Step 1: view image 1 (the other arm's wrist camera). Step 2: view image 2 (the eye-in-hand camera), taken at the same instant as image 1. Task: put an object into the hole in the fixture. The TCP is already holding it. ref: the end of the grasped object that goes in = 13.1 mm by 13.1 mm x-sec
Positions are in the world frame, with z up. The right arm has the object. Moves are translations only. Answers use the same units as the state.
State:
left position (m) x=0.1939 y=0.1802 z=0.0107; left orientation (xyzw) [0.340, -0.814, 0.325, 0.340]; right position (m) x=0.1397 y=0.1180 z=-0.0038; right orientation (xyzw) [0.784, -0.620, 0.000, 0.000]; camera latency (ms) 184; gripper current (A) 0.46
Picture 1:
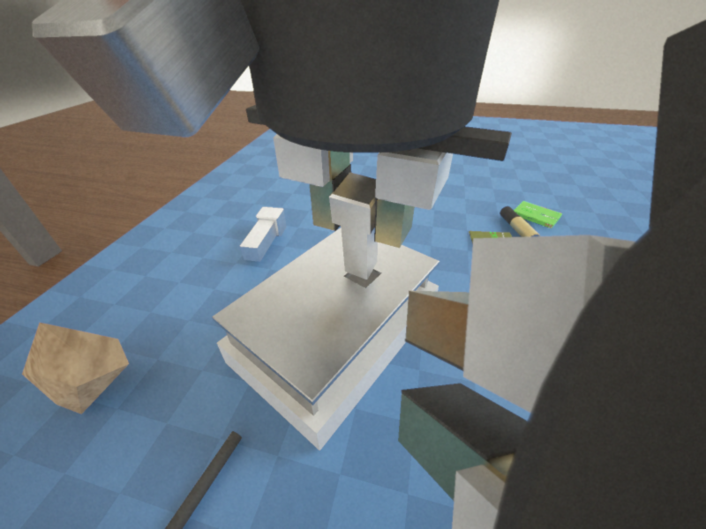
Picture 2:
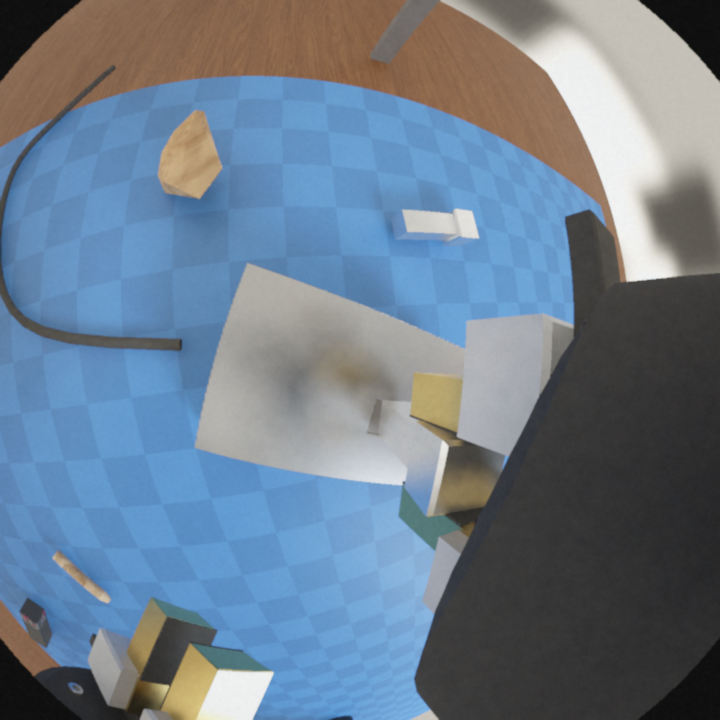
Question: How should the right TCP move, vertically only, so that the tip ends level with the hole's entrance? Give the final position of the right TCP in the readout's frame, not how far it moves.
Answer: x=0.1397 y=0.1180 z=-0.0077
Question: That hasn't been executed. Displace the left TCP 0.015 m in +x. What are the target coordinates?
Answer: x=0.2089 y=0.1802 z=0.0107
